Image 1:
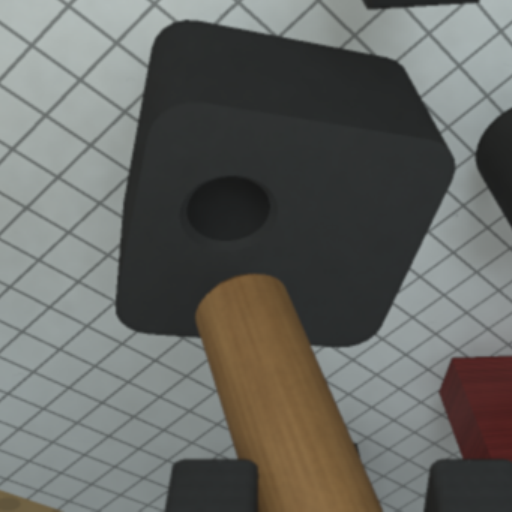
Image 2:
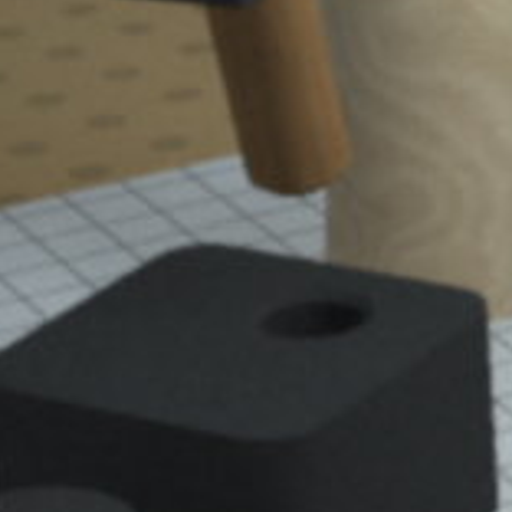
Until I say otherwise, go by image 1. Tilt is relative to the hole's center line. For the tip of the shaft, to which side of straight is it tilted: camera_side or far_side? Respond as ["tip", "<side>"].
["tip", "camera_side"]
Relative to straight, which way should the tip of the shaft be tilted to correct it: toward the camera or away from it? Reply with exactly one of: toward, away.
away
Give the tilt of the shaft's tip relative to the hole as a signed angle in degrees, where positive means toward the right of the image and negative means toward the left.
-11.2°
